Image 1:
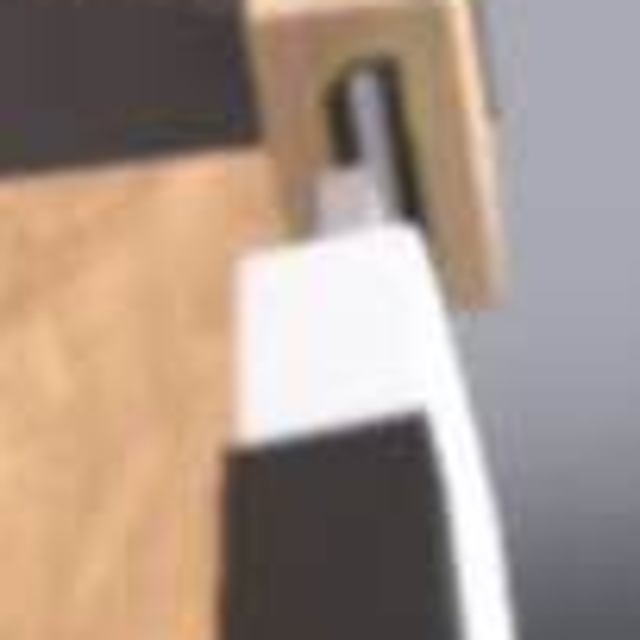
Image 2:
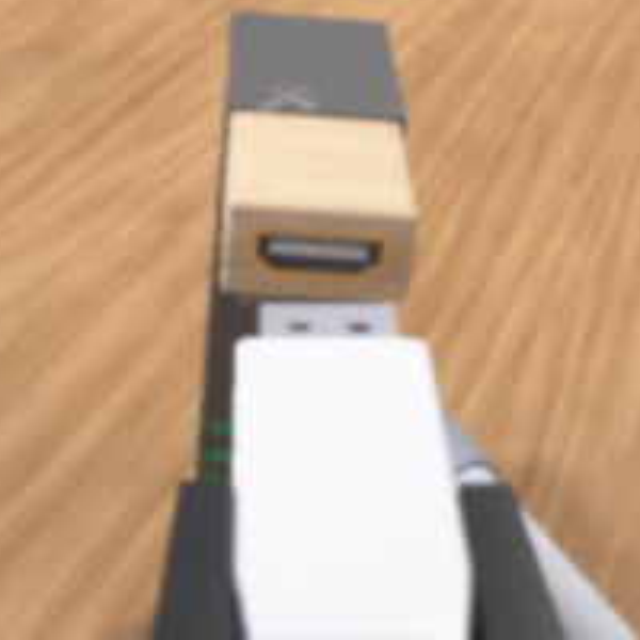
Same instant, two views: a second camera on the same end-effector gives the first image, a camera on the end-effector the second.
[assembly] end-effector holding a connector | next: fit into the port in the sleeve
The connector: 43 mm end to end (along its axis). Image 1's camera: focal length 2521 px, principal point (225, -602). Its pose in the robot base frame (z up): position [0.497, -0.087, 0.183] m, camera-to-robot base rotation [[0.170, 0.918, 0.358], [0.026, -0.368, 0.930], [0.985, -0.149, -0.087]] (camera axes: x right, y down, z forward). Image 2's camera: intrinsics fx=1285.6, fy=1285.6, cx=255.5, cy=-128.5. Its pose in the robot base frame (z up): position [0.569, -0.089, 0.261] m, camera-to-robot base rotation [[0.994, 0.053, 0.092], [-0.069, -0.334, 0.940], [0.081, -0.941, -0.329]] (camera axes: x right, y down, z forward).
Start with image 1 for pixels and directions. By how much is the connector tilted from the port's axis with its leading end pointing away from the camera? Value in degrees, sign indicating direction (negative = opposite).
0

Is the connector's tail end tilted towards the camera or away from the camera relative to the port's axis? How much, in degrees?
0 deg

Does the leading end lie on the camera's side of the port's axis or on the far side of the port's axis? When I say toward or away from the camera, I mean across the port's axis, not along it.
far side

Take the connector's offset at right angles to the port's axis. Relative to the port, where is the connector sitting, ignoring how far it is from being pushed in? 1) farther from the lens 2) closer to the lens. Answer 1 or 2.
1

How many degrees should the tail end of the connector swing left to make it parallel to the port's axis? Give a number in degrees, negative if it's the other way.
2
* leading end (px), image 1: (355, 280)
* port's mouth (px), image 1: (375, 164)
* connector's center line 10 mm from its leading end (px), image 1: (365, 404)
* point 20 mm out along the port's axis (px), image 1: (383, 399)
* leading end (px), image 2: (326, 320)
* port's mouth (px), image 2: (318, 255)
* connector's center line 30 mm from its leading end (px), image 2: (344, 541)
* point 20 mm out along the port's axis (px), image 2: (327, 378)
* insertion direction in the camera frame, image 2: [0.00, -0.33, 0.94]
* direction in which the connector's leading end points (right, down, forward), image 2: [0.00, -0.29, 0.96]
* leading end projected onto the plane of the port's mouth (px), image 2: (322, 265)
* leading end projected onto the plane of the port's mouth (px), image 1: (353, 176)
